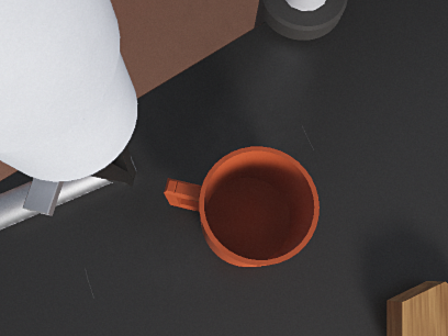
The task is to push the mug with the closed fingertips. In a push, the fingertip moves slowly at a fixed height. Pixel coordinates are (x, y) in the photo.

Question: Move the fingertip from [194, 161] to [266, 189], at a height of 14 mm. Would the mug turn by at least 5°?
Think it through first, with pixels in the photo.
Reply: In the photo, it goes mostly right.
The center of mass is at [244, 212]. Projected to the push's height, it's at [242, 216].
The push's line passes above the center of mass.
Pushing right, above the center of mass, turns it clockwise.
Answer: Yes
